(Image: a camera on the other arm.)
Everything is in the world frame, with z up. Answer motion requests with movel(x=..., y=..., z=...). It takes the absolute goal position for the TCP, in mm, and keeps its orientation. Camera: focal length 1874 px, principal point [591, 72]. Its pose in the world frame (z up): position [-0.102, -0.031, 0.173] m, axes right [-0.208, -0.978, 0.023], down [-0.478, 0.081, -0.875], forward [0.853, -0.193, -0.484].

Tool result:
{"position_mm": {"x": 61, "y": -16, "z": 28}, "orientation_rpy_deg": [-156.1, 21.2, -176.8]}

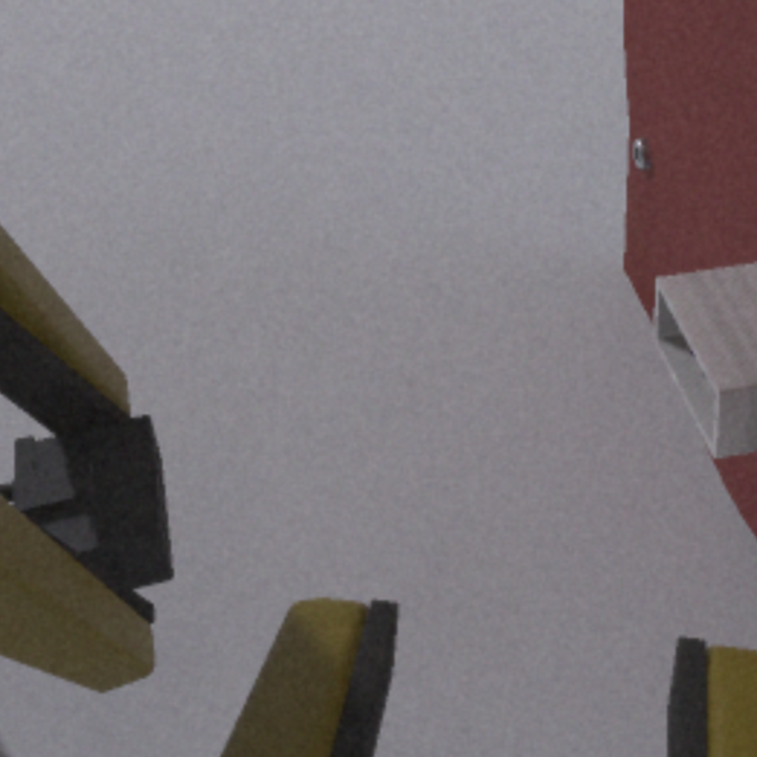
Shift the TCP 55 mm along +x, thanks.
movel(x=116, y=-16, z=28)
